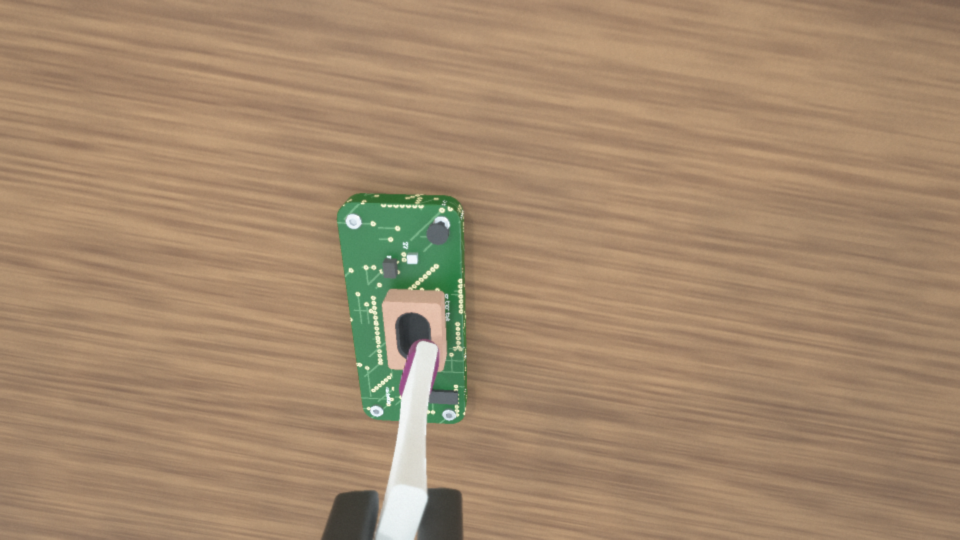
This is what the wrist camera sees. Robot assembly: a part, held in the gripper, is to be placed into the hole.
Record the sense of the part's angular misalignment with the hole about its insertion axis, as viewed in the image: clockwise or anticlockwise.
clockwise
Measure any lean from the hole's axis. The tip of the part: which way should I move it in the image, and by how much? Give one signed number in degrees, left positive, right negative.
-2.6°
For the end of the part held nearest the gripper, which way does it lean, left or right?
right
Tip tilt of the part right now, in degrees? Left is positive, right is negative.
+2.6°
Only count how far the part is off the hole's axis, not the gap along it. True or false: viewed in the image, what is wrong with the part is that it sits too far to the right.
True
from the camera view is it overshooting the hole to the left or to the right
to the right
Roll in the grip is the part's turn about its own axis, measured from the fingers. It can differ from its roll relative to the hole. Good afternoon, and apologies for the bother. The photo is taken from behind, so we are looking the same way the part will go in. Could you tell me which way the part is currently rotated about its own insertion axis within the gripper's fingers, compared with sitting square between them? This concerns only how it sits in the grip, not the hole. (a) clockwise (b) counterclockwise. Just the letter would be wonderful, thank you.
a
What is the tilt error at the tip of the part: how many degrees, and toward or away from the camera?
17.4° away from the camera
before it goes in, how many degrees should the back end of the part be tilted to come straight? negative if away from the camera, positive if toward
-17.4°
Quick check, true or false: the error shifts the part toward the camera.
False
